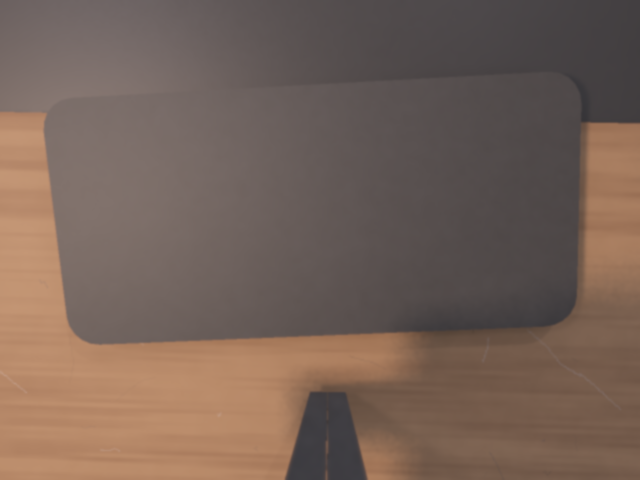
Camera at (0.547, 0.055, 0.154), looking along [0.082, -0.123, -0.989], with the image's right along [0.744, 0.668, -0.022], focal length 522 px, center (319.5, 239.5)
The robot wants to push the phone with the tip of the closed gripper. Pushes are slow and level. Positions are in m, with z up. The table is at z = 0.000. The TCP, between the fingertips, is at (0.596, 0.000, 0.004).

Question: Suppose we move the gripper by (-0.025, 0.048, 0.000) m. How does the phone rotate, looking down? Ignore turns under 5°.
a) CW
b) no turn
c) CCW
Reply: c

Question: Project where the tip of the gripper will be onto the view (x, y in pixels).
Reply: (373, 238)

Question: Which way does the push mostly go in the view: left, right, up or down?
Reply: up

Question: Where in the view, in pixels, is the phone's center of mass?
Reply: (314, 213)

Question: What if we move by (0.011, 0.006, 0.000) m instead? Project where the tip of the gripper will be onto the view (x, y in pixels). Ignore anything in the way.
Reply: (366, 417)
